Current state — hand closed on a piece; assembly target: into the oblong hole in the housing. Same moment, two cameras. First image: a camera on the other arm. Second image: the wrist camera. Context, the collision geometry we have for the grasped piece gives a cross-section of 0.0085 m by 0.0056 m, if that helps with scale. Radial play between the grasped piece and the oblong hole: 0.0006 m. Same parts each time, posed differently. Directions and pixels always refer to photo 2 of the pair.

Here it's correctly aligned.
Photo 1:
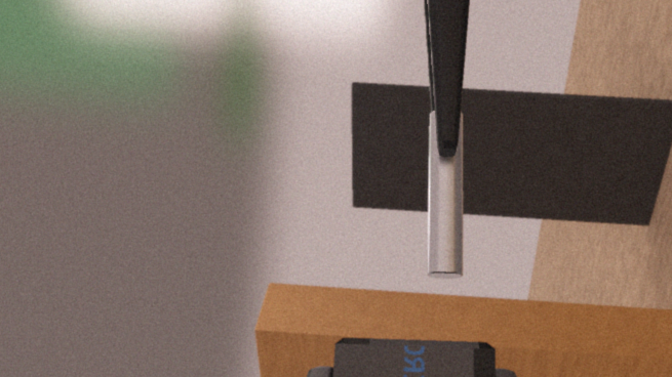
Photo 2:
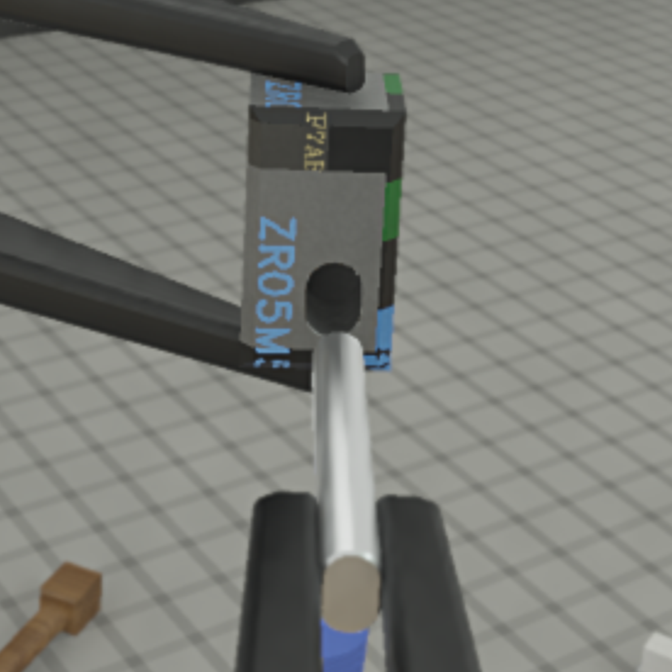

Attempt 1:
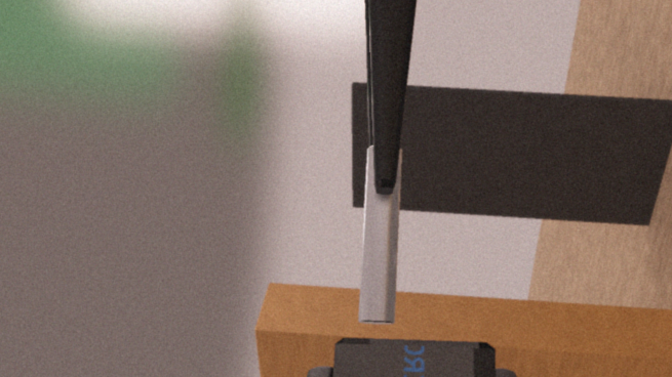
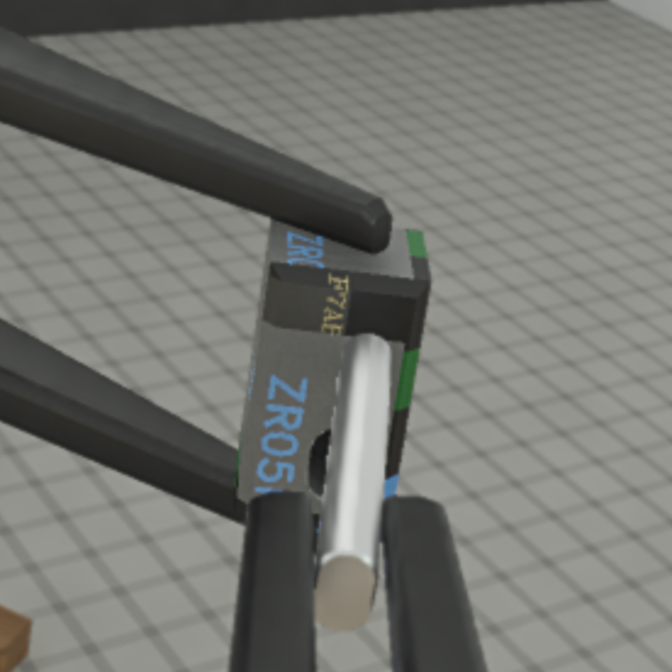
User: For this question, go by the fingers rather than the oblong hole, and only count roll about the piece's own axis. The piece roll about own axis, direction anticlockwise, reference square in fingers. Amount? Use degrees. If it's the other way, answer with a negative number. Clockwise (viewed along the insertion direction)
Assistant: -7

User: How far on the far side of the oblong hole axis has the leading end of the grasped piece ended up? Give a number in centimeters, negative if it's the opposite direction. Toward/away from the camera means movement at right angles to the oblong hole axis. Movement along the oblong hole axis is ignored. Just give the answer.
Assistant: -1.53

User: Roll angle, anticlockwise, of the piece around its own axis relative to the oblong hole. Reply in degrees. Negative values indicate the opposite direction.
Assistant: -2

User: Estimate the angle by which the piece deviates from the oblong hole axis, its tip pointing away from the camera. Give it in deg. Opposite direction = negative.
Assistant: +1

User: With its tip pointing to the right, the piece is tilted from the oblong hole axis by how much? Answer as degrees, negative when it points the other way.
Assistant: +5

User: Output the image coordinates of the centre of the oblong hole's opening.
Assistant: [337, 465]

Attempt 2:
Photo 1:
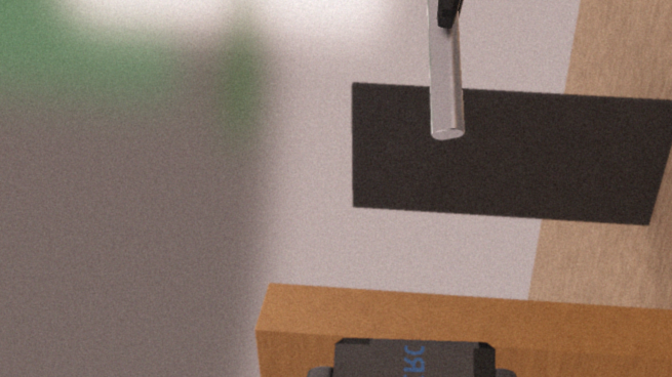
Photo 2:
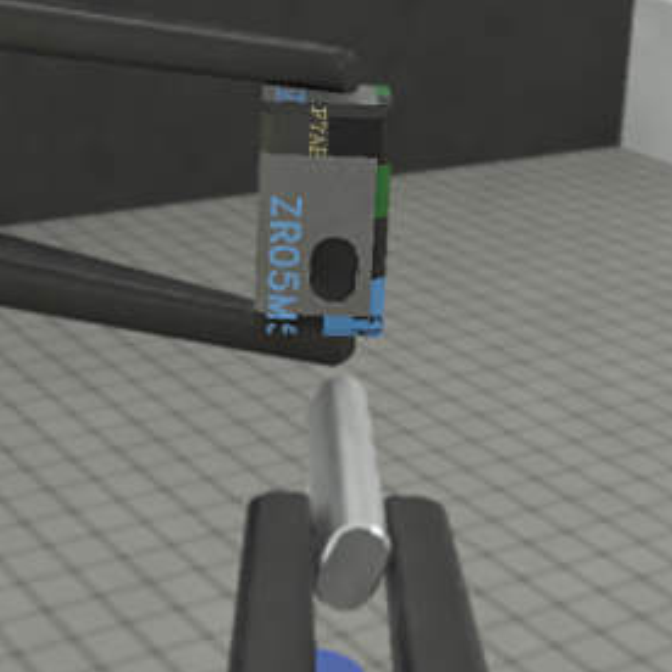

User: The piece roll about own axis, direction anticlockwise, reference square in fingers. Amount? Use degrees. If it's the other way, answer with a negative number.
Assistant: -23

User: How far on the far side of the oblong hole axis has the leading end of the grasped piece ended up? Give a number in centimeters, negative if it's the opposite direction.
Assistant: +0.02

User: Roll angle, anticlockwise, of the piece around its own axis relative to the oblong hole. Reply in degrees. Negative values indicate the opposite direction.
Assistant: -23

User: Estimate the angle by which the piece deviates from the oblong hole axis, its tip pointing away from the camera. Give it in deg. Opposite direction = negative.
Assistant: +2

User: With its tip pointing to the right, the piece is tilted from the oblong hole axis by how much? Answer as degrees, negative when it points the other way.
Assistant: 0

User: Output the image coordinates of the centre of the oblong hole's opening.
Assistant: [333, 271]

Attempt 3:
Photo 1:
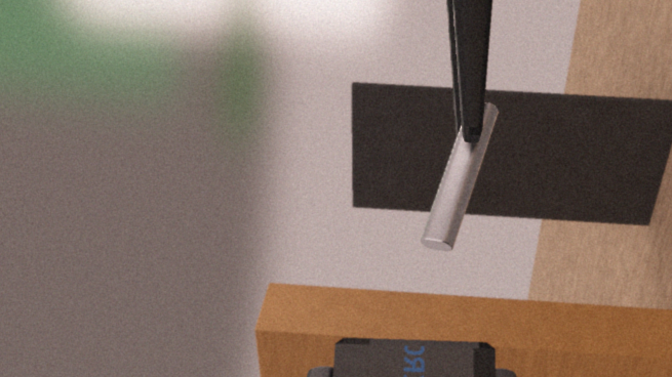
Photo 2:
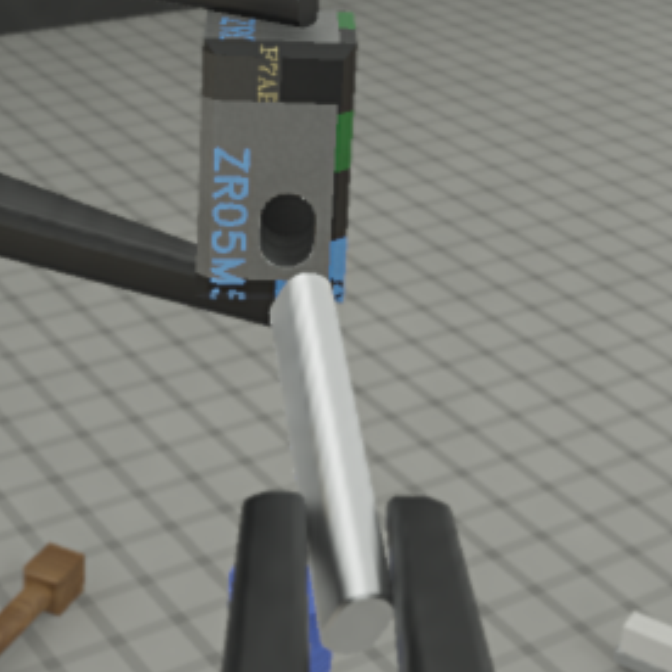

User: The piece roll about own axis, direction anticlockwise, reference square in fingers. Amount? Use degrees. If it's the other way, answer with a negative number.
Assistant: -24

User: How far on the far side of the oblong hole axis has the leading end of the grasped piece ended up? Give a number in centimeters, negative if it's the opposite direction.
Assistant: -0.21

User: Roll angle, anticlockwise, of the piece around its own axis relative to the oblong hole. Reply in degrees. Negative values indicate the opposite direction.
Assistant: -23

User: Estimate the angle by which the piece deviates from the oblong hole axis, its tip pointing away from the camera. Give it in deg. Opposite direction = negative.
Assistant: -18

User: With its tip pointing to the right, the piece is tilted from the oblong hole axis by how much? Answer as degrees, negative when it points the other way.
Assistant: -6

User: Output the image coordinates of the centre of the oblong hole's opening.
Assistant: [287, 231]
